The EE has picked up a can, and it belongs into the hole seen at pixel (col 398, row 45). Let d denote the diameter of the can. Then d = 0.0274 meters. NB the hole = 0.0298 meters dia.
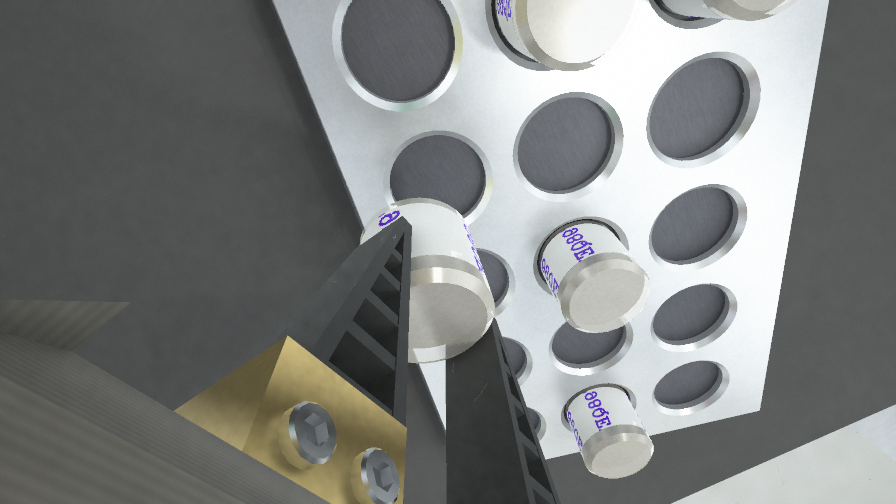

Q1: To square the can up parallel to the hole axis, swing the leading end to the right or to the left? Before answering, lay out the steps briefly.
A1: Leading end at [414, 240]
20 mm back along its center line: [425, 295]
If it were straight, that would be at [416, 285]
The difference has a component of 8.6 px to the right
At about 4.66 px/mm, that's 8.6 / 4.66 = 1.8 mm
Its rear end leans asin(1.8 / 20) = 5° that way, so its leading end points to the left
Answer: right

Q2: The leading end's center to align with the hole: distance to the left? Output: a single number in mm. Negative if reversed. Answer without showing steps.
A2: 2.3

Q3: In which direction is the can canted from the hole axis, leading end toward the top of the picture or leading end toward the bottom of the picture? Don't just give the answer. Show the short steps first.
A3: Leading end at [414, 240]
20 mm back along its center line: [425, 295]
If it were straight, that would be at [416, 285]
The difference has a component of 10.7 px toward the bottom of the picture
At about 3.82 px/mm, that's 10.7 / 3.82 = 2.8 mm
Its rear end leans asin(2.8 / 20) = 8° that way, so its leading end points toward the top of the picture
Answer: up

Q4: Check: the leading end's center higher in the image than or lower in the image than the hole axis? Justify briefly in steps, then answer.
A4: Leading end at [414, 240], hole at [398, 45]
Gap along the axis ≈ 28.5 mm
Pushed straight in, it lands at [413, 196]
Its miss has a component of 150.2 px toward the bottom of the picture
Scale that way ≈ 3.57 px/mm
Offset = 150.2 / 3.57 = 42.1 mm
Answer: lower
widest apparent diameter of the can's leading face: 93 px
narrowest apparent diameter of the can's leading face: 74 px
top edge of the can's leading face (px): [413, 200]
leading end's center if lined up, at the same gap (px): [395, 59]
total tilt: 10°
